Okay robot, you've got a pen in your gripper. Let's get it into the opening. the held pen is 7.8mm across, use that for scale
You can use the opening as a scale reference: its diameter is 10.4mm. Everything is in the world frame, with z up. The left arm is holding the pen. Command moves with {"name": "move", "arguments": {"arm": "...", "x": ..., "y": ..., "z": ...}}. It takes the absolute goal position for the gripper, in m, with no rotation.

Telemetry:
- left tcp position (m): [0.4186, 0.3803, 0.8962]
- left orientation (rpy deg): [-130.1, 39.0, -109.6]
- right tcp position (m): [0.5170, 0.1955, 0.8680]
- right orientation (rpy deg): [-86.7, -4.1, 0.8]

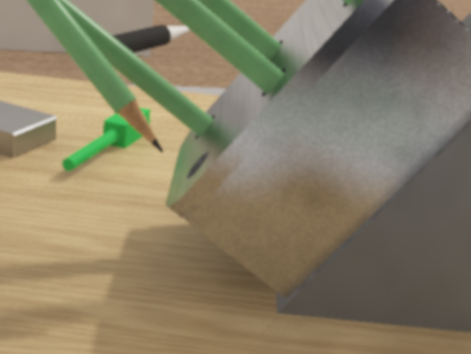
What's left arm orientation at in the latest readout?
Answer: [-130.1, 39.0, -109.6]
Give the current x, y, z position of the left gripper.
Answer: [0.4186, 0.3803, 0.8962]
